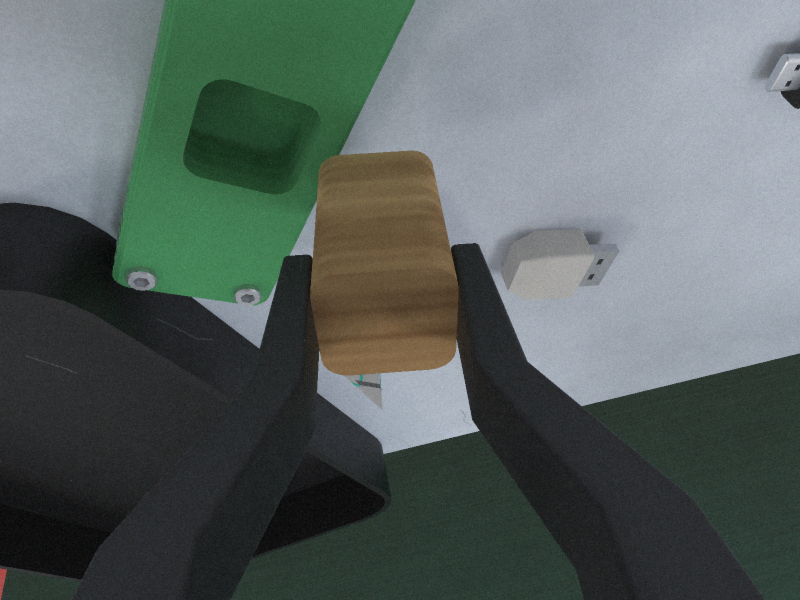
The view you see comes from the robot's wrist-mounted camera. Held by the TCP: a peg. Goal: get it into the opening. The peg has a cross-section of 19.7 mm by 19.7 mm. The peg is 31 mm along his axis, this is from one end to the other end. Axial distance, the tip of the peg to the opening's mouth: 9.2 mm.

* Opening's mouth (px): (252, 142)
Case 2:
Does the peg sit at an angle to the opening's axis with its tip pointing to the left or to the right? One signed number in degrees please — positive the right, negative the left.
7
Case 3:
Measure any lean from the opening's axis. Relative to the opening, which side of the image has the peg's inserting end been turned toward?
Right
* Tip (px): (378, 202)
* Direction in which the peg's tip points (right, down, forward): [-0.07, -0.67, 0.74]
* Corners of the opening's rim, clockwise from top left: (205, 72), (329, 111), (289, 198), (178, 172)
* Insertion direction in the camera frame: [-0.19, -0.78, 0.60]
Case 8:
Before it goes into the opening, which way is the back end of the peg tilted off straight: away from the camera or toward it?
The back end is tilted 10° toward the camera.
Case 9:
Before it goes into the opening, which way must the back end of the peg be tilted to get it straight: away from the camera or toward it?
The back end must be tilted 10° away from the camera.
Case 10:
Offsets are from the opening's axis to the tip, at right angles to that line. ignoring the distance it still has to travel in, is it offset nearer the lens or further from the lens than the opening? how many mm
further from the lens, 9.3 mm
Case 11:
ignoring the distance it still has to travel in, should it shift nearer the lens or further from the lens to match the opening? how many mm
nearer the lens, 9.3 mm
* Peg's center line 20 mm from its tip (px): (383, 274)
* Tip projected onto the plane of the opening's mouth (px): (370, 169)
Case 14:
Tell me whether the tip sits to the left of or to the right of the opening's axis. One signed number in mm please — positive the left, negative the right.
-20.1
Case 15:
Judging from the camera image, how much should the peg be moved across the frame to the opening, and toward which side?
20.1 mm toward the left
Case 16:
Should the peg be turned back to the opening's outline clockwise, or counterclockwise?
clockwise
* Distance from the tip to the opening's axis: 22.1 mm
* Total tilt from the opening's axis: 12°
